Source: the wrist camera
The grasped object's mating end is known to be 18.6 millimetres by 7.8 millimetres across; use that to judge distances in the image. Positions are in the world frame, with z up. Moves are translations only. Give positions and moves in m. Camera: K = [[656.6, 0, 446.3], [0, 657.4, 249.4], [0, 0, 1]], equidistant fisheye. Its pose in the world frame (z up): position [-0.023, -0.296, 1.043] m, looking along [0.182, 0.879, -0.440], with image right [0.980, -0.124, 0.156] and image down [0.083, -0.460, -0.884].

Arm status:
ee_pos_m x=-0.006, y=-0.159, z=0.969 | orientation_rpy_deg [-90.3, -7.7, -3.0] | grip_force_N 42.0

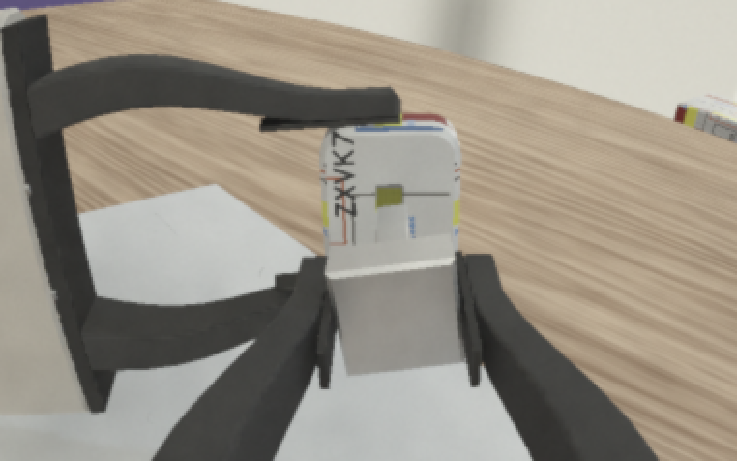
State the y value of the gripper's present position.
-0.159
